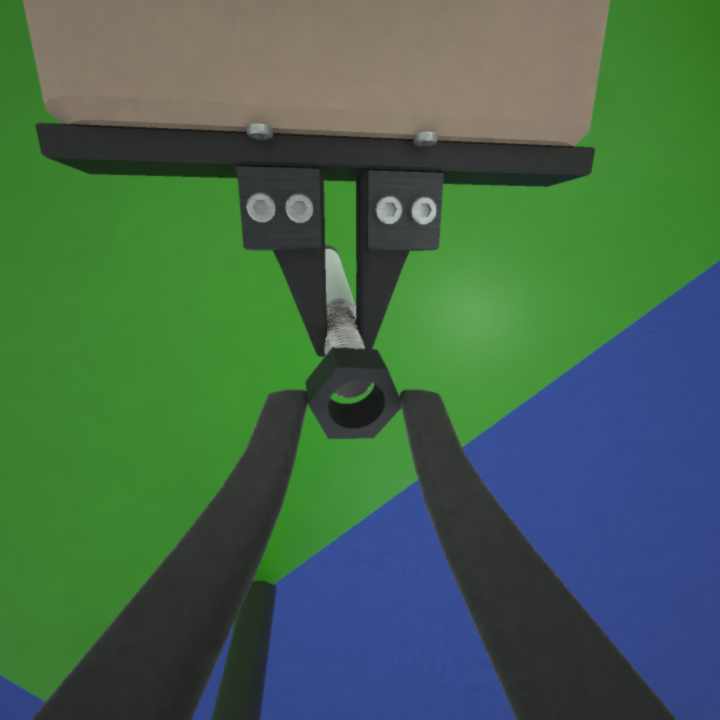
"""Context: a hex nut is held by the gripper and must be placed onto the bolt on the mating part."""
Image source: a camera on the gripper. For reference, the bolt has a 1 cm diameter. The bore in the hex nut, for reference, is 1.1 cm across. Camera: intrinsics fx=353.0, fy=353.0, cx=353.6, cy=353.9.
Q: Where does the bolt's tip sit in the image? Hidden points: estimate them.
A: [350, 379]
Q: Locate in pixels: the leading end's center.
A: [349, 381]
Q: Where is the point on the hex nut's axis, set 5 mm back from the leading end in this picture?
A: [353, 395]
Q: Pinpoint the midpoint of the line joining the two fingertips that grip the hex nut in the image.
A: [354, 396]
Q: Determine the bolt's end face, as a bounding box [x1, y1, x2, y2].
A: [327, 359, 372, 398]
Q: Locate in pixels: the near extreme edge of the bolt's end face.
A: [346, 360]
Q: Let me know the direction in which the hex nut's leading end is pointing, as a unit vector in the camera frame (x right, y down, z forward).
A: [-0.18, -0.45, 0.87]
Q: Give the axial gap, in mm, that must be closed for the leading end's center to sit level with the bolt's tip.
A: 0.7 mm
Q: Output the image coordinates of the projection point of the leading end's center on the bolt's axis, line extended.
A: [350, 381]
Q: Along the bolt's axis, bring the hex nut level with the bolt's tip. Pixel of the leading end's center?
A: [349, 380]
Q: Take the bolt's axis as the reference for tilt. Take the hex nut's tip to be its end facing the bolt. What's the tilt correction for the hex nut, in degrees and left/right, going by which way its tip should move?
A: 4° right
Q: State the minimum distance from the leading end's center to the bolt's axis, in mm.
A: 0.3 mm
